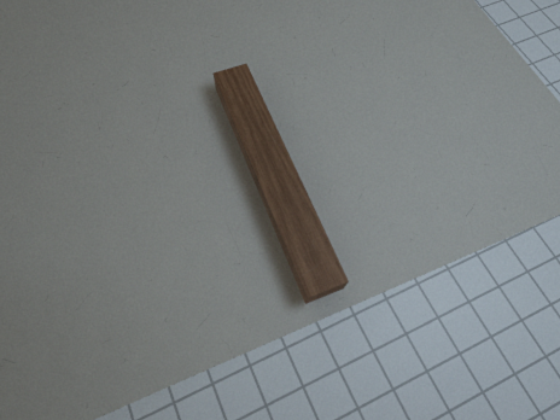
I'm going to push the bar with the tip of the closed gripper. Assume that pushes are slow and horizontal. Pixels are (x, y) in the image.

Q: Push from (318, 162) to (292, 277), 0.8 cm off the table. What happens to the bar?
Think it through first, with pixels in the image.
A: In the image, it goes mostly down.
The center of mass is at (273, 172).
The push's line passes right of the center of mass.
Pushing down, right of the center of mass, turns it clockwise.
Answer: It slides, and turns clockwise by about 20° (seen from above).
